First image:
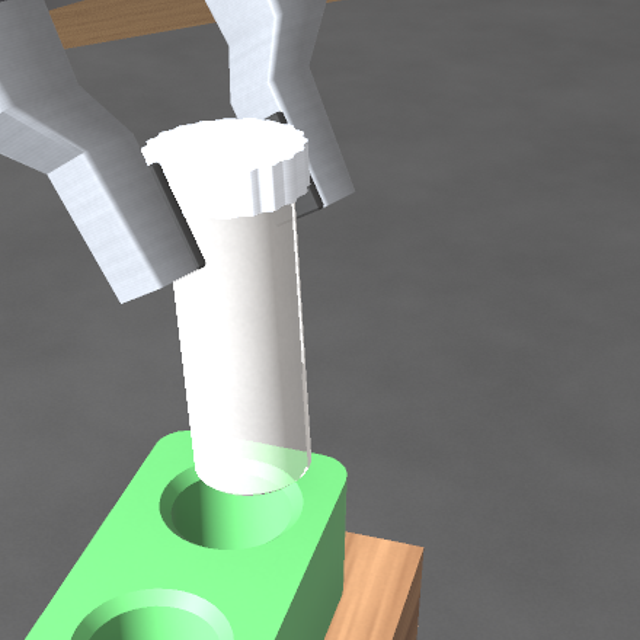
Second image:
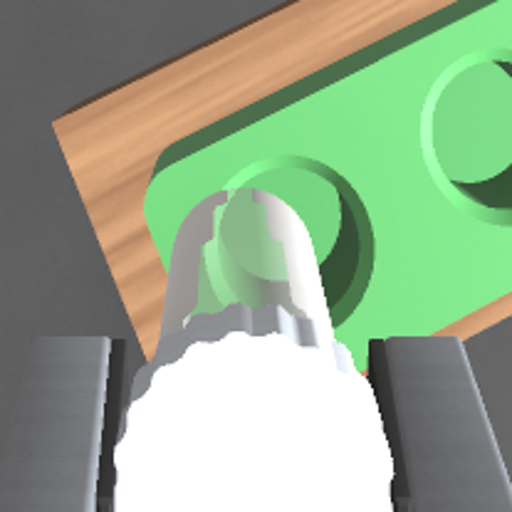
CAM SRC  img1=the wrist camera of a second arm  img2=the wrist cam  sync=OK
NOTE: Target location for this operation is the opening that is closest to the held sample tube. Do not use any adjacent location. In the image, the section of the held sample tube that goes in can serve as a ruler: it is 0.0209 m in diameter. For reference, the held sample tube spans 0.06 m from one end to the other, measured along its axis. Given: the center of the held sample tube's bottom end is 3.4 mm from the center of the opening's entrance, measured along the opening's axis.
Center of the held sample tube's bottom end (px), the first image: x=253, y=465
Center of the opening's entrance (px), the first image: x=231, y=501
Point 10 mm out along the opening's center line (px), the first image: x=229, y=457
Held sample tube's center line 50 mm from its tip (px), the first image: x=230, y=206
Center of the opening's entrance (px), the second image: x=289, y=246
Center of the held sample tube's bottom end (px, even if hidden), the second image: x=242, y=261
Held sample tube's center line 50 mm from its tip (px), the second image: x=250, y=429
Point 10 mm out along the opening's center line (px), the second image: x=294, y=262
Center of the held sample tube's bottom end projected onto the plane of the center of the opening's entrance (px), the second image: x=241, y=256
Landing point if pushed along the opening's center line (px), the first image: x=254, y=480
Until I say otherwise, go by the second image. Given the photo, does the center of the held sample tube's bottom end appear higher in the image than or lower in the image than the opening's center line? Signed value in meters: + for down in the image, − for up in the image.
0.0013
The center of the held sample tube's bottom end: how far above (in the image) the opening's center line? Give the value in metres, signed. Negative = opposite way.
-0.0013
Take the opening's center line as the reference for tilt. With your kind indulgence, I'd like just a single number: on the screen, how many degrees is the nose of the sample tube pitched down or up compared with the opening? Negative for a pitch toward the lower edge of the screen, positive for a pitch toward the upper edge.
+6°
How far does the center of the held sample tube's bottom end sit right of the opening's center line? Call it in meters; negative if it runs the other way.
-0.0071
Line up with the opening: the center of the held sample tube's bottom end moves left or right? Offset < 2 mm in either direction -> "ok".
Right
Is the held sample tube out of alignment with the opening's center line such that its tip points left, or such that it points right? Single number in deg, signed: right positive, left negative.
1
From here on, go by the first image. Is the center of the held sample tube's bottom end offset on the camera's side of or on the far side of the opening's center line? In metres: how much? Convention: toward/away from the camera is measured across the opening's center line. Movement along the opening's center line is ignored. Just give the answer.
Far side, 0.0059 m
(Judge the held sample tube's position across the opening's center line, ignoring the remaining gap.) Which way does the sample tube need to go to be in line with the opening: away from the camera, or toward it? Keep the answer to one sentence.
It needs to go toward the camera.
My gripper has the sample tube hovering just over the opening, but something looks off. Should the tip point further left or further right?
Further left.
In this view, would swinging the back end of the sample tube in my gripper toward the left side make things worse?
Yes
